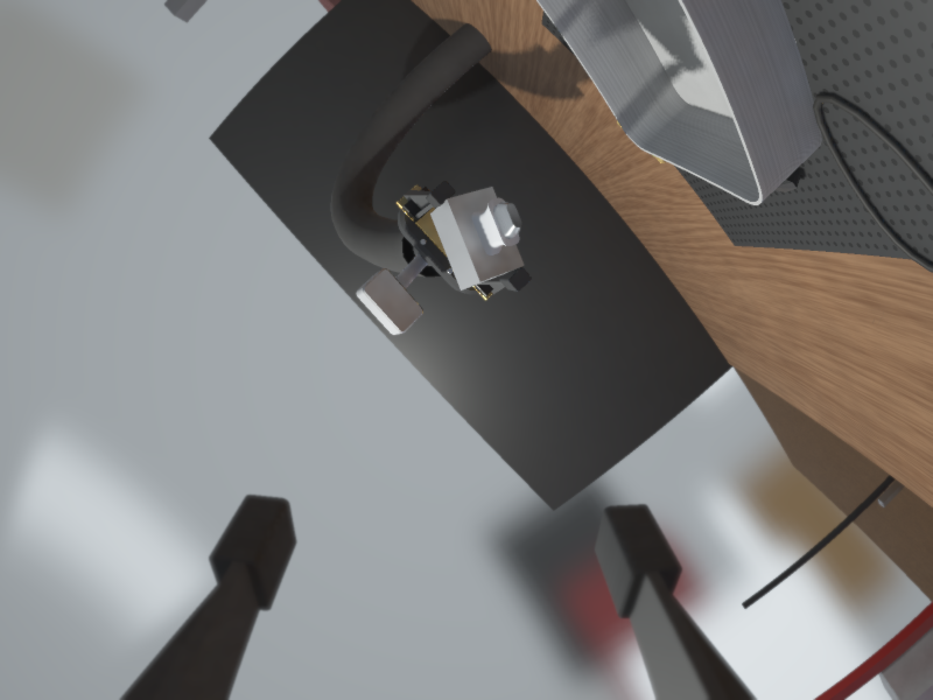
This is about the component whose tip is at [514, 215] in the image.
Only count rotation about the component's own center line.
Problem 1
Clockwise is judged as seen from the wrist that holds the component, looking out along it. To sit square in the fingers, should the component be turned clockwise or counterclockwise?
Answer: clockwise
